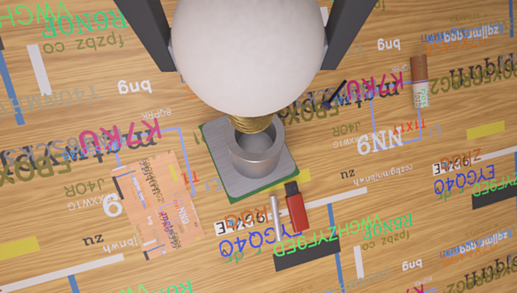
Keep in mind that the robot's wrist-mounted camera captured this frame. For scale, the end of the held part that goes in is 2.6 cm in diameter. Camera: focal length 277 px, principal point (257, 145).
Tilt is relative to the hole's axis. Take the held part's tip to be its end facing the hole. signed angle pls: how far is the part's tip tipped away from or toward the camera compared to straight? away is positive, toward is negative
+2.1°

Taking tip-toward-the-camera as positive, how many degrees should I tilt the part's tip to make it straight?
2.1 degrees

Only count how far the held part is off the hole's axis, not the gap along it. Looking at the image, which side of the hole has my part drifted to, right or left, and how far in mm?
Left, 2.8 mm

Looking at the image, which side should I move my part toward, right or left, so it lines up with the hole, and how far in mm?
Right, 2.8 mm
